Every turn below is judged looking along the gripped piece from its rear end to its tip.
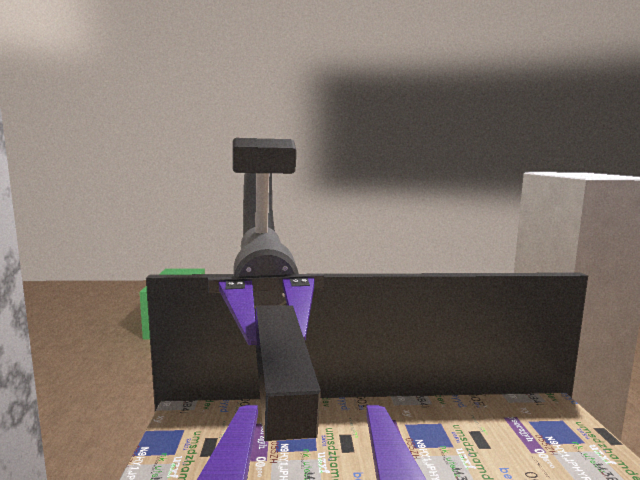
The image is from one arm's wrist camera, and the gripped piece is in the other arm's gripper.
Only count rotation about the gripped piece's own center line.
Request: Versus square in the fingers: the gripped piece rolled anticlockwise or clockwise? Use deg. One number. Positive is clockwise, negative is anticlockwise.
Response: -2
